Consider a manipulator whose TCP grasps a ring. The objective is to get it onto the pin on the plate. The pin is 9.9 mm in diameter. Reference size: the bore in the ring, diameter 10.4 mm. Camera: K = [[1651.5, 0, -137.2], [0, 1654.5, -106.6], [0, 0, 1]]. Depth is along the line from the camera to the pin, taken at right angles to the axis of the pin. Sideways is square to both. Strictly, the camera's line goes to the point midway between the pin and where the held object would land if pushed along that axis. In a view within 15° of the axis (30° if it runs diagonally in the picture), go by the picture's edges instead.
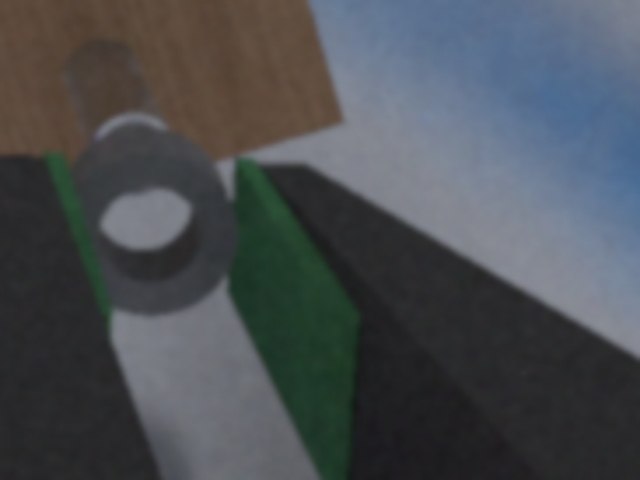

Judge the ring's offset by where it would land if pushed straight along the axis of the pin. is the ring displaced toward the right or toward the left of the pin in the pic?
toward the left
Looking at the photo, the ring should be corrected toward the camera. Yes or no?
Yes
